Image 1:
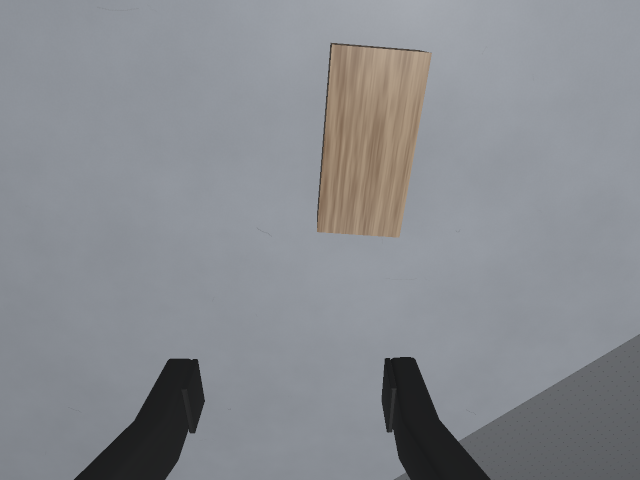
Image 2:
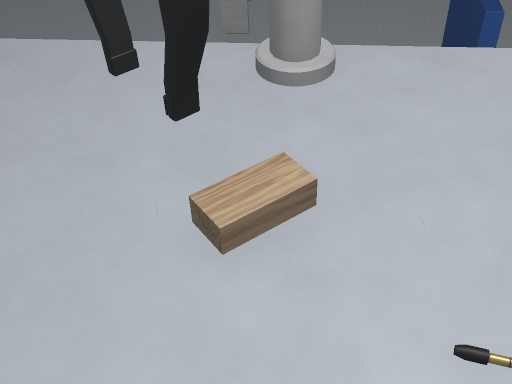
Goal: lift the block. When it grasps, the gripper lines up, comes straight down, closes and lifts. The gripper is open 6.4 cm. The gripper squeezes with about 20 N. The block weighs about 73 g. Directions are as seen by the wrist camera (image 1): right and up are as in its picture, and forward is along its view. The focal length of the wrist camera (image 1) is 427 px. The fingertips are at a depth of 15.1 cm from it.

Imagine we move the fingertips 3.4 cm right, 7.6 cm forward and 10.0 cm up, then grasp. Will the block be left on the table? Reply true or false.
false
